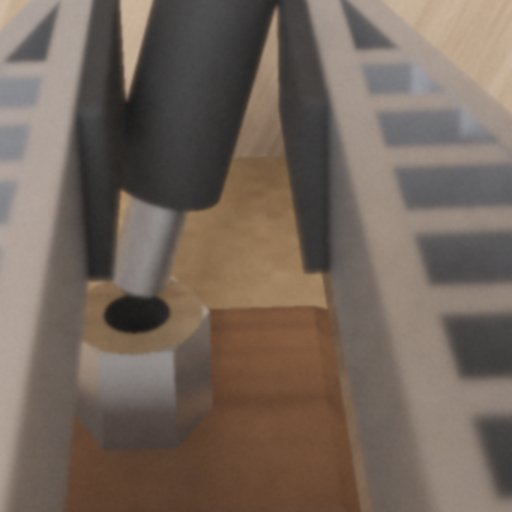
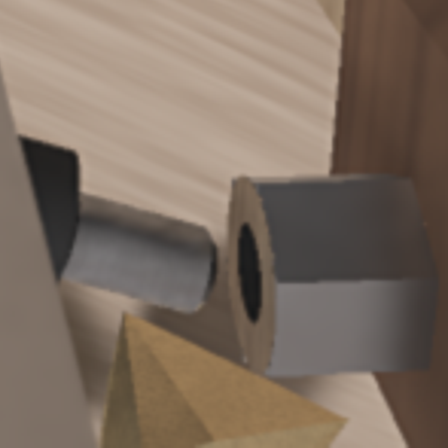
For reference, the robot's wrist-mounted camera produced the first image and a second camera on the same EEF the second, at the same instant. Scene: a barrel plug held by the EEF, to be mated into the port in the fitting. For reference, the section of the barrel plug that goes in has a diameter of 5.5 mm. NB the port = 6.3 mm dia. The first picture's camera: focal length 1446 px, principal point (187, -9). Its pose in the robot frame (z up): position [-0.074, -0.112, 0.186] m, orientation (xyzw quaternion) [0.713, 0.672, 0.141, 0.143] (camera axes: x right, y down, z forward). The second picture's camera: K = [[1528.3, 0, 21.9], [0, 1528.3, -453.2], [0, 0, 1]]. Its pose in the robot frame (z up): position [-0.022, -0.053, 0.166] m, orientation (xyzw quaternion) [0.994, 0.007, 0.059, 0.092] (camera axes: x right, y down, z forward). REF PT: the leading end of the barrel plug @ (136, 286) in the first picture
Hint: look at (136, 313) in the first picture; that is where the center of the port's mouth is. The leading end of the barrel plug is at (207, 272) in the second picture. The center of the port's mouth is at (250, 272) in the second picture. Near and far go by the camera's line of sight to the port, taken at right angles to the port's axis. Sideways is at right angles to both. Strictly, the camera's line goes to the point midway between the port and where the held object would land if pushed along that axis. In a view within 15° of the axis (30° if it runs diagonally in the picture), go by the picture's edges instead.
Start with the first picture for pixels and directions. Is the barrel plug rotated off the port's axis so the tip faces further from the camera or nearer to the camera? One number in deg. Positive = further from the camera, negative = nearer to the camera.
-3
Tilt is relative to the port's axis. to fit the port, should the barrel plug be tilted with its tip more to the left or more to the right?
right
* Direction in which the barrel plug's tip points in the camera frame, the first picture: [-0.25, 0.91, 0.32]
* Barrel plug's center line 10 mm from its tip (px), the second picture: (68, 233)
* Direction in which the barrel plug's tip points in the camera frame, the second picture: [0.94, 0.31, 0.11]
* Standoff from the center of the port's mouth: 3.0 mm
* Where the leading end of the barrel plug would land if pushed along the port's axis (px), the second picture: (250, 271)
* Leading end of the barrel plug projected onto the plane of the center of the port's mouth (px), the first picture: (137, 313)
